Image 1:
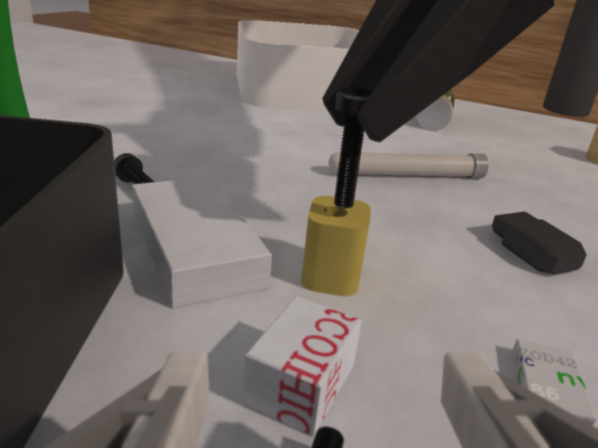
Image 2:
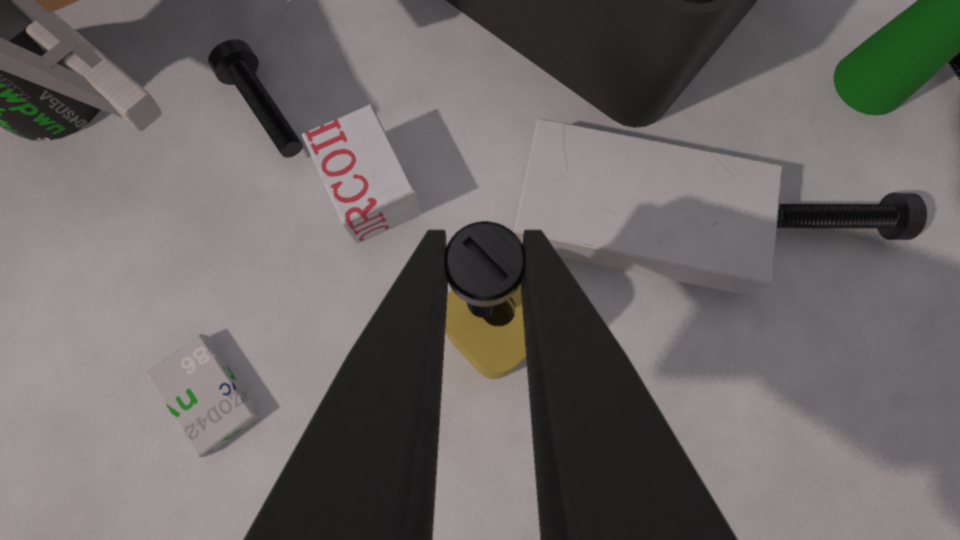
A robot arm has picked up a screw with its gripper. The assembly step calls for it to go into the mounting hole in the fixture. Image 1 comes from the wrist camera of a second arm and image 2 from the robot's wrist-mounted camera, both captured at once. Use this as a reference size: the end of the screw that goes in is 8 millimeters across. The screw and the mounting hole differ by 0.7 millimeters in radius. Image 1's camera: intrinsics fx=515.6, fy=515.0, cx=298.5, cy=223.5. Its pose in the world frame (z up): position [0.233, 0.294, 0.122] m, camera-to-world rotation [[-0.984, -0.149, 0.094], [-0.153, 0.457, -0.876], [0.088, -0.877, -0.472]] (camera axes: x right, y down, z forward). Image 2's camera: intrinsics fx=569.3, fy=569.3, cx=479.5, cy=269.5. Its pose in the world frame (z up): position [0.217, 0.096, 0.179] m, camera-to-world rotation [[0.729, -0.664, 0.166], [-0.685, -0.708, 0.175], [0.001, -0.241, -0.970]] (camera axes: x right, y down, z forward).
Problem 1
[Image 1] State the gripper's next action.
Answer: Shift the screw 2.6 mm to the left and 3.4 mm further from the camera. Then guide it straight in.
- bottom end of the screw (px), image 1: (343, 204)
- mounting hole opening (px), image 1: (335, 211)
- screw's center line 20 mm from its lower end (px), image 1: (350, 155)
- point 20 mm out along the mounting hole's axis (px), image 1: (342, 164)
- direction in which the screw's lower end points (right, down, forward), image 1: [-0.08, 0.88, 0.47]
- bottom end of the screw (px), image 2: (482, 303)
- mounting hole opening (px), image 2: (498, 308)
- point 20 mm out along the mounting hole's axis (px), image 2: (500, 293)
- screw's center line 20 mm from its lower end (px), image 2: (483, 286)
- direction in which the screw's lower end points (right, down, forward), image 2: [-0.01, 0.24, 0.97]
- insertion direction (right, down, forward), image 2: [0.00, 0.24, 0.97]
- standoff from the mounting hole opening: 5.1 mm
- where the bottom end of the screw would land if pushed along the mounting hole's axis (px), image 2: (482, 306)
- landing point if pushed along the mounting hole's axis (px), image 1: (341, 216)
